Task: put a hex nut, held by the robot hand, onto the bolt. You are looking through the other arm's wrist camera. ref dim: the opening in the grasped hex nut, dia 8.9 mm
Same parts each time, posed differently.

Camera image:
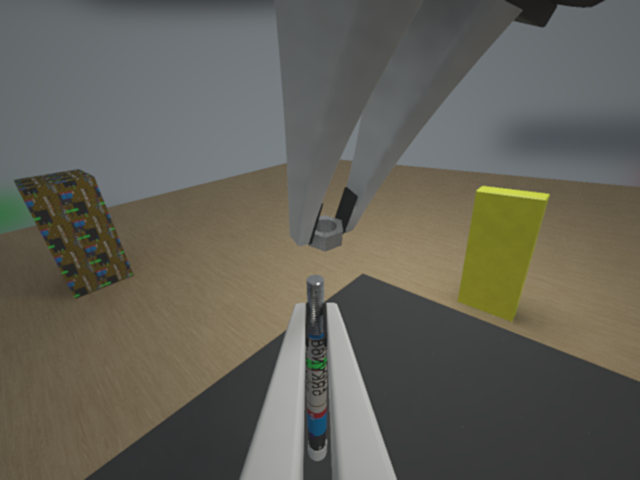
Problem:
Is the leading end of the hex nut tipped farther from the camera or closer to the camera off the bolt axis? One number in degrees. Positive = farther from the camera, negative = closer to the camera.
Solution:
+12.3

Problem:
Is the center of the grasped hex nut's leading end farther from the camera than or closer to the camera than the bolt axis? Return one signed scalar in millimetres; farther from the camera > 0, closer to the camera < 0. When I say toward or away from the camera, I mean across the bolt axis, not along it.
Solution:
-4.7

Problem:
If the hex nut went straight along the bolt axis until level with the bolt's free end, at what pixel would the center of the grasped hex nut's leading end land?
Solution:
[324, 285]

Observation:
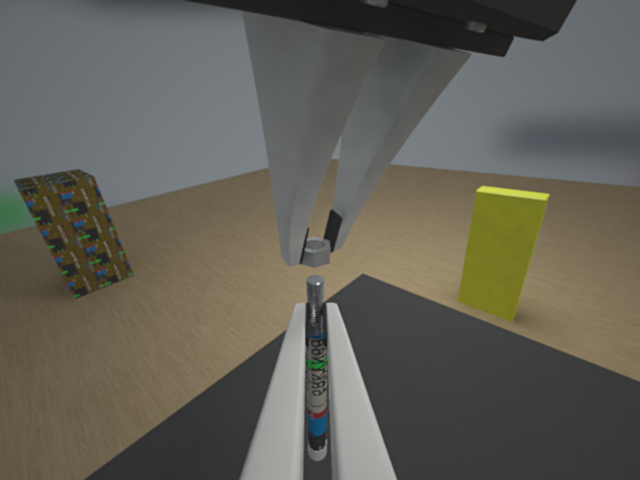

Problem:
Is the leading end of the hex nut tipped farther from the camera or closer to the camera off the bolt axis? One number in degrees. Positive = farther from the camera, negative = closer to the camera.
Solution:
0.0

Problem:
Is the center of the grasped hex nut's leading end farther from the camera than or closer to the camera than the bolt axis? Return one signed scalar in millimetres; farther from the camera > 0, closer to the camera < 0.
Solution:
-1.4

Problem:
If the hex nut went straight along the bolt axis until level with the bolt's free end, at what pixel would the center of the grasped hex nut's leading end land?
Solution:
[314, 280]

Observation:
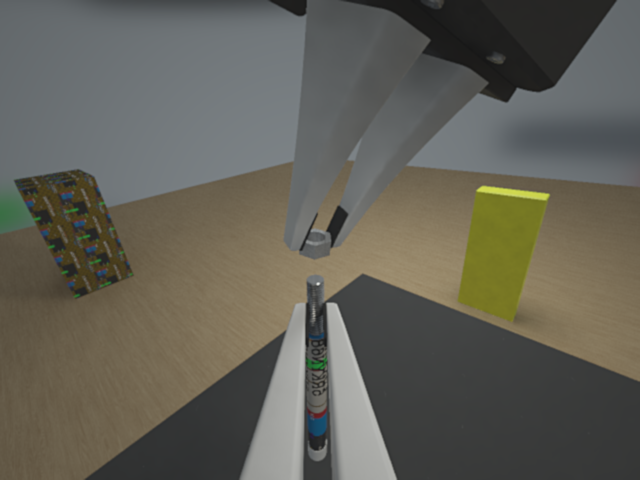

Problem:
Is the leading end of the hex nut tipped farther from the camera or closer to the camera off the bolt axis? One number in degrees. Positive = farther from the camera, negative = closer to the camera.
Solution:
+4.2

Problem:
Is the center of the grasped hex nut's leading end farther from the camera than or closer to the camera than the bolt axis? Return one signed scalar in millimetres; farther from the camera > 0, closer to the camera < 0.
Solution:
+3.0

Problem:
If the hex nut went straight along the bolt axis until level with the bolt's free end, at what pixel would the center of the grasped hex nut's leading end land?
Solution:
[314, 275]

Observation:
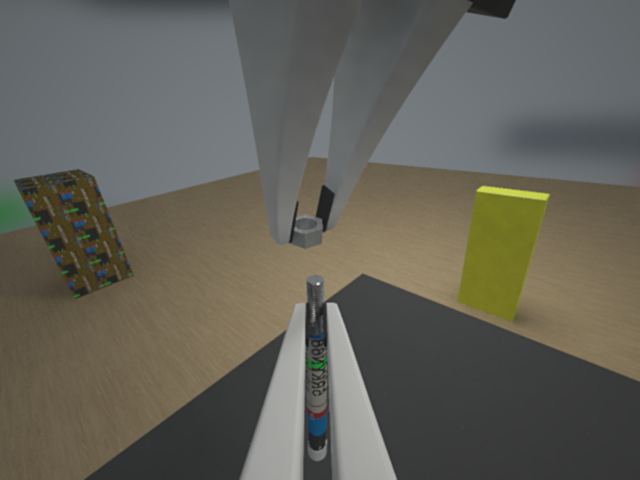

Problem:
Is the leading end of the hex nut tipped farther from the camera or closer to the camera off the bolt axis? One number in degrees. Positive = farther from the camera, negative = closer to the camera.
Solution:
+8.6

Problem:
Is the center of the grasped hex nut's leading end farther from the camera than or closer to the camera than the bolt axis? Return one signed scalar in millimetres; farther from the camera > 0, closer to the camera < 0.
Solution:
-2.8

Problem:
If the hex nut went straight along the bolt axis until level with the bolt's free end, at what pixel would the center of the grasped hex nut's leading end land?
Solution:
[306, 282]

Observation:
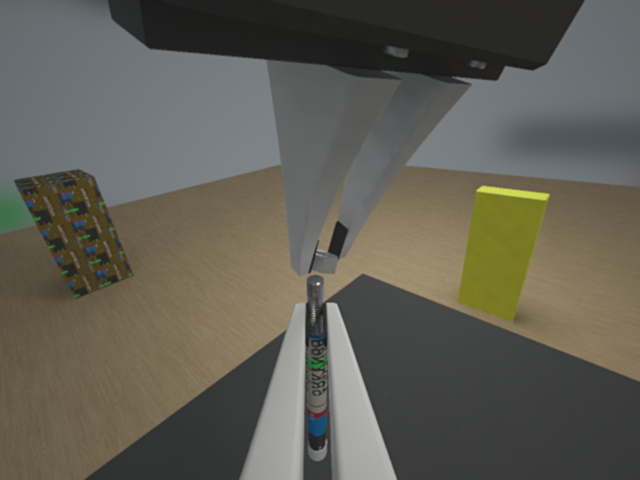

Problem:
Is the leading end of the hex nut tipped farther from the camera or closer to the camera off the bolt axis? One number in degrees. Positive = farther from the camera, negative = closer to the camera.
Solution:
-17.1

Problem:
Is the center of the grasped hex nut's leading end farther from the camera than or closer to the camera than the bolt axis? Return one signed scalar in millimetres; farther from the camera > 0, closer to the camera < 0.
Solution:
+1.4

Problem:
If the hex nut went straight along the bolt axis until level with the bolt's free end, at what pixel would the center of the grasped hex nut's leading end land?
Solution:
[319, 277]

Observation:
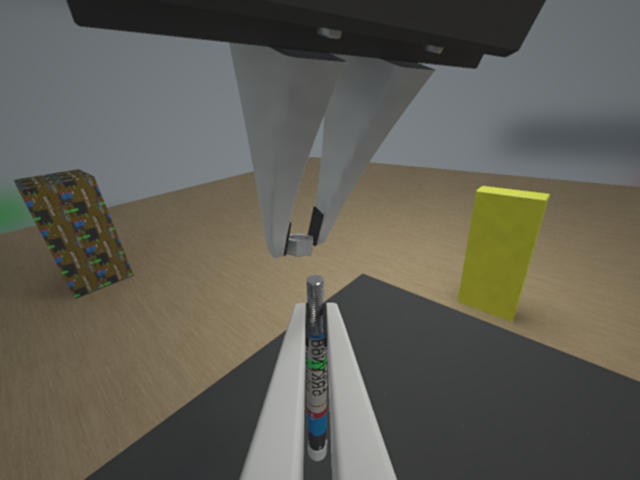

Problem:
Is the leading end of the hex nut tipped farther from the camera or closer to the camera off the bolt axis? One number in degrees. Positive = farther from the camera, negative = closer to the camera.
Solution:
-11.0

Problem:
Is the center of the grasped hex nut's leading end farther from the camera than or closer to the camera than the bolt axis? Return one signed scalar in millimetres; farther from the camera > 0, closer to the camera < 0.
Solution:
+8.4

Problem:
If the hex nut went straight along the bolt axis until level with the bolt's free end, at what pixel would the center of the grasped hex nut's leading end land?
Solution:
[298, 269]

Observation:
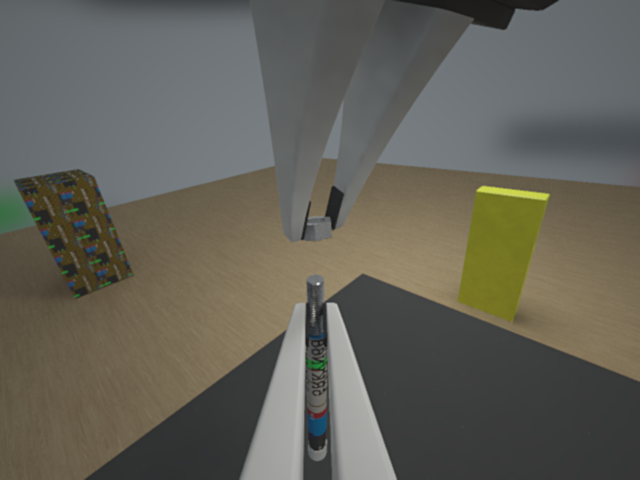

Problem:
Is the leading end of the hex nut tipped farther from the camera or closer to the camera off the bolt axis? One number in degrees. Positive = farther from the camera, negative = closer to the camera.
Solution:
-7.7

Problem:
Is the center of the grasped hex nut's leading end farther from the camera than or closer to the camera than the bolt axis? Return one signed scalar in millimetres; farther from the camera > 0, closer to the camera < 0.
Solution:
+2.6

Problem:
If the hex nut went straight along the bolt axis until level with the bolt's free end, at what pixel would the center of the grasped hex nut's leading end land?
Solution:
[316, 275]

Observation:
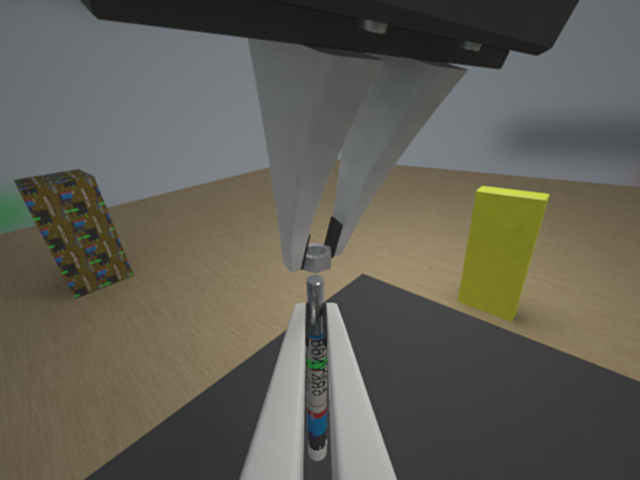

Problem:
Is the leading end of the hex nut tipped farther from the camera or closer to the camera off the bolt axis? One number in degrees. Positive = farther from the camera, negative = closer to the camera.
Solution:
0.0

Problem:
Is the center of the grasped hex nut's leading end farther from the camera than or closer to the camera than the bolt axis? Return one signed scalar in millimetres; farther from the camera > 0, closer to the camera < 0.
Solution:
0.0

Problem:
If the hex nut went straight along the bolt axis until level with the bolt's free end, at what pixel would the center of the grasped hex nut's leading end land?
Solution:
[315, 279]
